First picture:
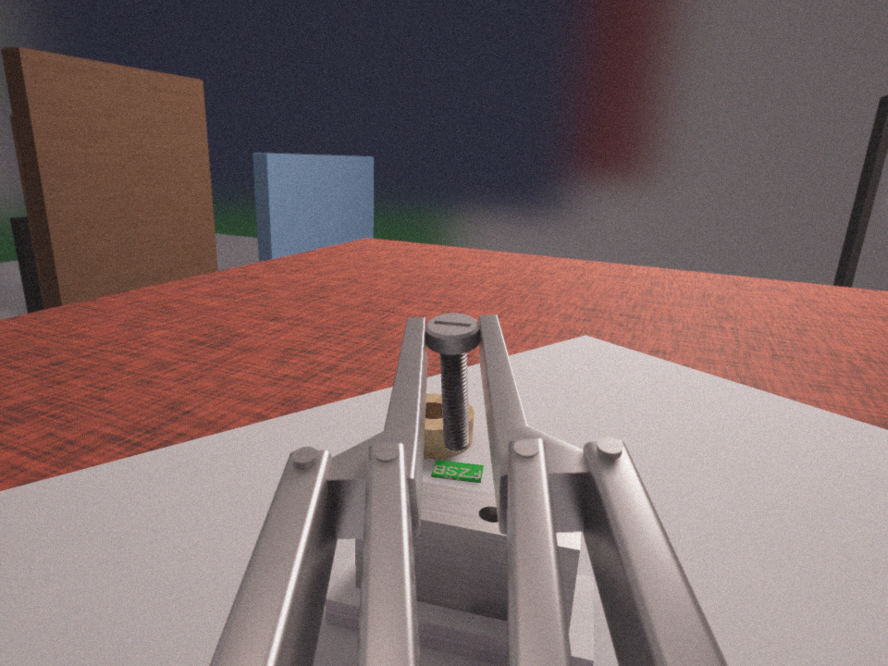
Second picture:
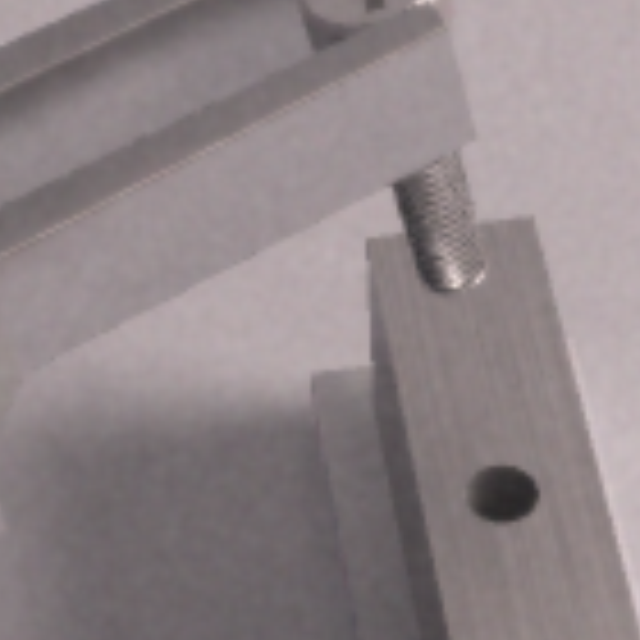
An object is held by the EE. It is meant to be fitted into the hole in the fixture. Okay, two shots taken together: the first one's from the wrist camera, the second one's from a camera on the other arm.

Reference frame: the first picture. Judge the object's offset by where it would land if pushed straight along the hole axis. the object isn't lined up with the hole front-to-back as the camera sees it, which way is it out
forward, toward the camera
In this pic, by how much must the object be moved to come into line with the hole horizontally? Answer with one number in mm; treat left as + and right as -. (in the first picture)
-13 mm
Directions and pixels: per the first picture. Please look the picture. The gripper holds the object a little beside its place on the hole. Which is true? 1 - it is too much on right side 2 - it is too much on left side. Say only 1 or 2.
2
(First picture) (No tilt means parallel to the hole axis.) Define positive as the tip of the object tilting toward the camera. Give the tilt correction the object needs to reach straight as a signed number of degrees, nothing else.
11
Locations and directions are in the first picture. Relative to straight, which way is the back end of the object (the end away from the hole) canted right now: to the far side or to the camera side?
Camera side
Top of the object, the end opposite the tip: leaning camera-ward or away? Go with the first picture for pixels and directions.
Camera-ward
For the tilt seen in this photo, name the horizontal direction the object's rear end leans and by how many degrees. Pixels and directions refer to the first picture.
Left, 4°
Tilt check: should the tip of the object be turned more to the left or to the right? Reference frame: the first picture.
left
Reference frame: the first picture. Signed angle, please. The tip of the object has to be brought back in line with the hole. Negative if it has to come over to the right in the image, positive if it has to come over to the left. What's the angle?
4°
